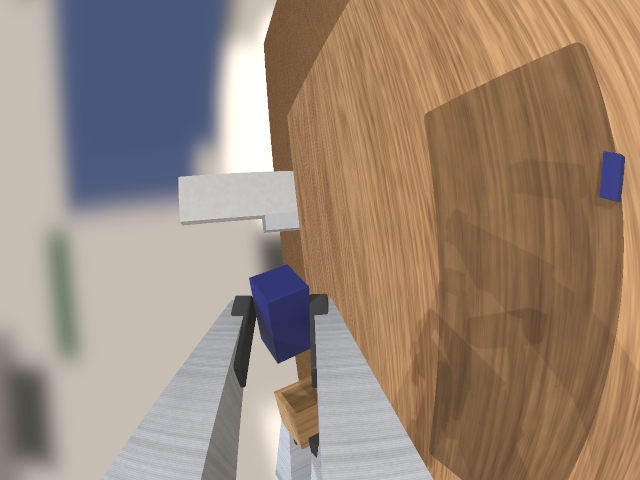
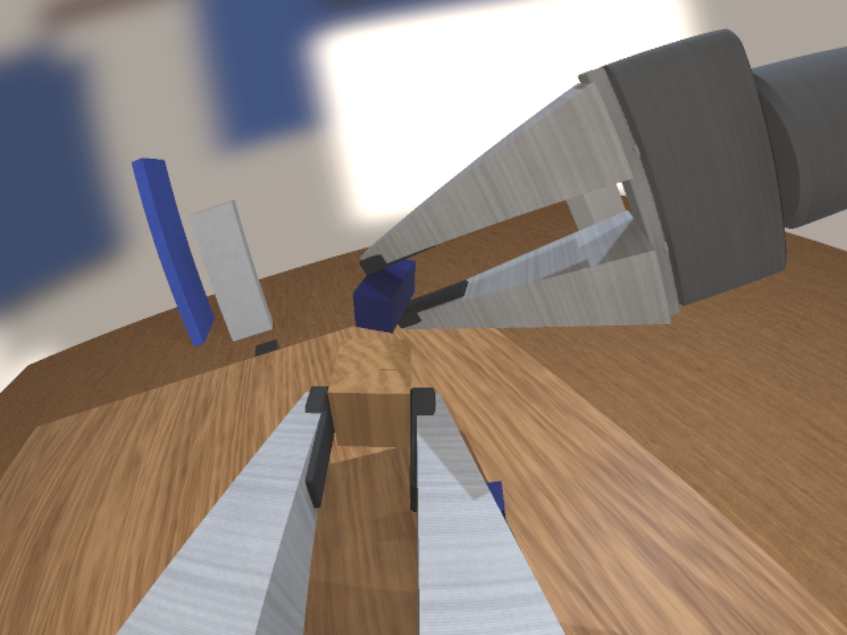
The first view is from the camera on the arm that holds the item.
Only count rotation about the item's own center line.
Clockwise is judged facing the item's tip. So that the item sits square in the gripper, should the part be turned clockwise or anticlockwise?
anticlockwise
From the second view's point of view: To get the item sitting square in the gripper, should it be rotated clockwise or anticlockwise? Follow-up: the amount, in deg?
30.7 deg anticlockwise
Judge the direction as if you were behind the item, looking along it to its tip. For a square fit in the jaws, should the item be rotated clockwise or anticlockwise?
clockwise
